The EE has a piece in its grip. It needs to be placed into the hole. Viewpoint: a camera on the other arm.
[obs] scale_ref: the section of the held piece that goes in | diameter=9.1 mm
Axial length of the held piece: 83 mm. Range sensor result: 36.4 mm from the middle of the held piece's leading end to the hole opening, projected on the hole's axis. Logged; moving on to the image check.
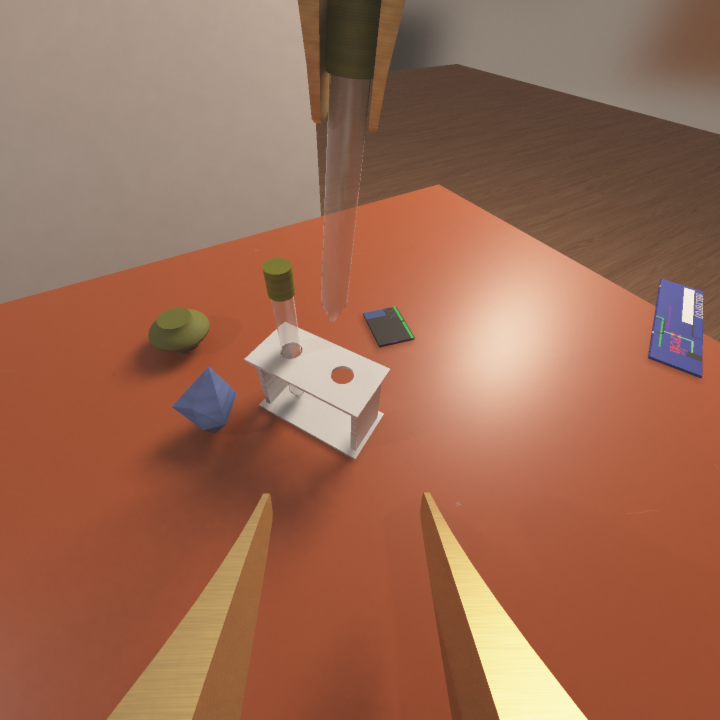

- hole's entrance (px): [342, 374]
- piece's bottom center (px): [332, 319]
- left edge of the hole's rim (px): [330, 375]
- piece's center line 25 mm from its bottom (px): [337, 258]
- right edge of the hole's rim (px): [354, 374]
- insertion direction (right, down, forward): [-0.02, 0.67, 0.75]
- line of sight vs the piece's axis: 48 degrees
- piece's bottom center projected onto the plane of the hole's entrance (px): [335, 381]
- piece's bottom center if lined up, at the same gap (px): [341, 312]

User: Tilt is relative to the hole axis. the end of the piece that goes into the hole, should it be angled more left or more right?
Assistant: right

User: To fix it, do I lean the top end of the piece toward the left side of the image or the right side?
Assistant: Left side

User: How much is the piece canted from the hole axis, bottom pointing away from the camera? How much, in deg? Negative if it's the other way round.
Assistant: -1

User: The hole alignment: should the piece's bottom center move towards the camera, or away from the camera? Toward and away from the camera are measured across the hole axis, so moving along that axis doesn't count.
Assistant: away

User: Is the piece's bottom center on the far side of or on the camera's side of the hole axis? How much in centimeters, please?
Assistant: 0.35 cm to the camera's side
